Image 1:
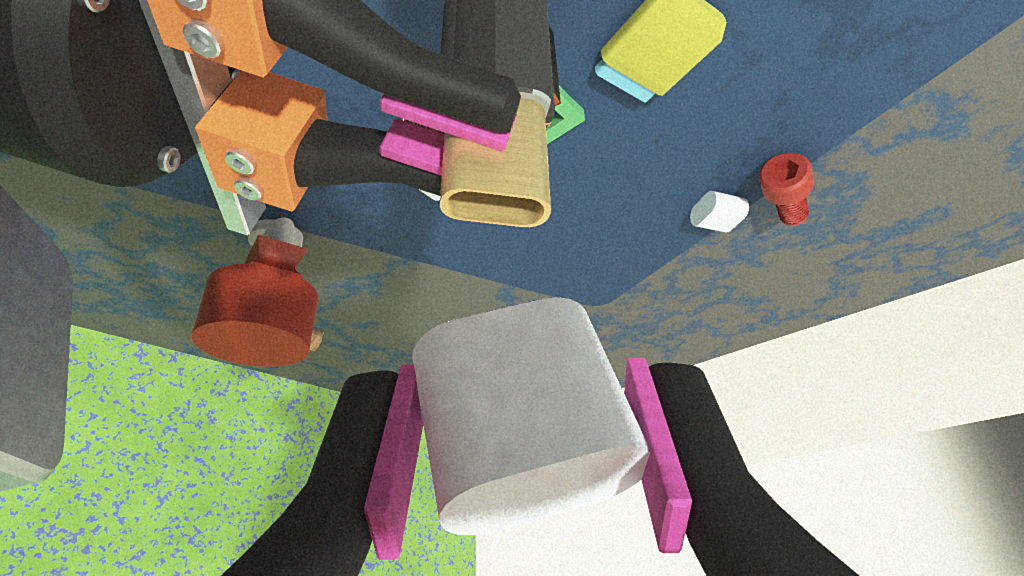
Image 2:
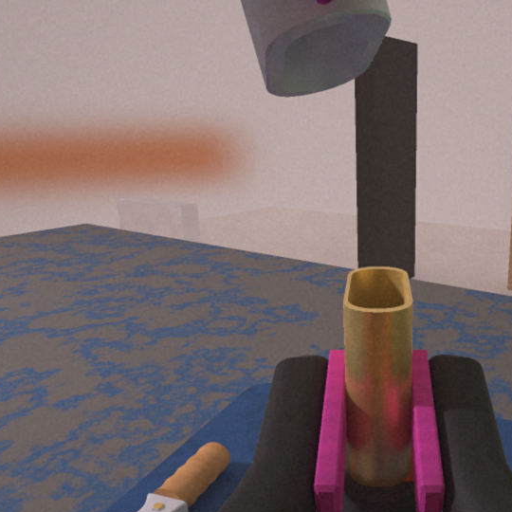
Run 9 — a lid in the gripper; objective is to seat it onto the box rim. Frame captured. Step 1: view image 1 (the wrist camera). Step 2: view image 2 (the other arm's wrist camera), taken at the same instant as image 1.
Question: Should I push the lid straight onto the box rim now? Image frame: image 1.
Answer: No. Swing the lid's rear end 13.5 degrees left and 13.4 degrees farther from the camera, pivoting on its leading end. Twist it 13.4 degrees clockwise, as seen from its rear end. Shift the lid 1 mm left and 6 mm farther from the camera. Then push it straight on.
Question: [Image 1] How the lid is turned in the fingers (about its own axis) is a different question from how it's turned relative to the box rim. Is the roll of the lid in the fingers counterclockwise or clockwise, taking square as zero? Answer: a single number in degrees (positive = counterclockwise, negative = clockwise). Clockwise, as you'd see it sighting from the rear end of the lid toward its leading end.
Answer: +1.6
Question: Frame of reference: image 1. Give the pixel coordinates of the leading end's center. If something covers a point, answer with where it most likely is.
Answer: (501, 340)
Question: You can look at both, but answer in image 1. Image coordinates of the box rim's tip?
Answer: (495, 208)
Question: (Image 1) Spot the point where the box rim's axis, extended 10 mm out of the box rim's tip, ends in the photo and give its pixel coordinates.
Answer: (495, 257)
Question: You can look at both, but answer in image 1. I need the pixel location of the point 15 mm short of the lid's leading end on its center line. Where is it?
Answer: (531, 436)
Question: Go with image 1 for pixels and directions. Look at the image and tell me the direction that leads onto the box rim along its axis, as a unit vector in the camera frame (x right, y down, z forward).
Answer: [-0.01, -0.86, 0.51]
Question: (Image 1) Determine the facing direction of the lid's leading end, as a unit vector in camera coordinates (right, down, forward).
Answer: [-0.25, -0.70, 0.67]
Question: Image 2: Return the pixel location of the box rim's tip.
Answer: (377, 286)
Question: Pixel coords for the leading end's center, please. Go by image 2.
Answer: (324, 62)
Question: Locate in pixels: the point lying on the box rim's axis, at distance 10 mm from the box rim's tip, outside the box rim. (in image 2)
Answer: (377, 211)
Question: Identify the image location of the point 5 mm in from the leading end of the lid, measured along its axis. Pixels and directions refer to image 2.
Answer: (312, 19)
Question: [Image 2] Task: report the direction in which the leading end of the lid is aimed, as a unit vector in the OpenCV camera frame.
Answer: [0.27, 0.96, 0.08]
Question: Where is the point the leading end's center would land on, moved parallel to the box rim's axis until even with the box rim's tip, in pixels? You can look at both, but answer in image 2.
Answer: (331, 287)
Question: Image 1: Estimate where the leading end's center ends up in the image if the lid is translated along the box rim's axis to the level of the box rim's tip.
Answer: (500, 185)
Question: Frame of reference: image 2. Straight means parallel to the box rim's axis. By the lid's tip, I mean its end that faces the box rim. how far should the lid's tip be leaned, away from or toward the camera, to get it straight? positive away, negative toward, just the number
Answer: +11.9°
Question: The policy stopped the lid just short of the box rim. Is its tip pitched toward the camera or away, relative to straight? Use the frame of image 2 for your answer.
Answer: Its tip is pitched toward the camera.
